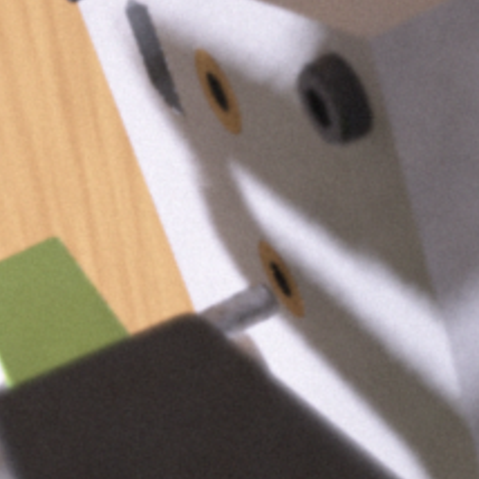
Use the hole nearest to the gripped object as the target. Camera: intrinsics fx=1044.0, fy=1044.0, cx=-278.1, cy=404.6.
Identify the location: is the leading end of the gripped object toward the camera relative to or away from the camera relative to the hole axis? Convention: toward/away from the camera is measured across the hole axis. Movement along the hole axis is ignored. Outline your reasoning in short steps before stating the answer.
Tip at (271, 296), hole at (280, 279)
Gap along the axis ≈ 2.7 mm
Pushed straight in, it lands at (297, 284)
Its miss has a component of 11.9 px toward the camera
Scale that way ≈ 2.52 px/mm
Offset = 11.9 / 2.52 = 4.7 mm
Answer: Toward
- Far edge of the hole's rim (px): (275, 281)
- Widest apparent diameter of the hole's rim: 42 px
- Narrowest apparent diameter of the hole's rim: 11 px
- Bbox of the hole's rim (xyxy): [269, 260, 292, 298]
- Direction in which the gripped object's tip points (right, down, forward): [0.85, -0.46, -0.25]
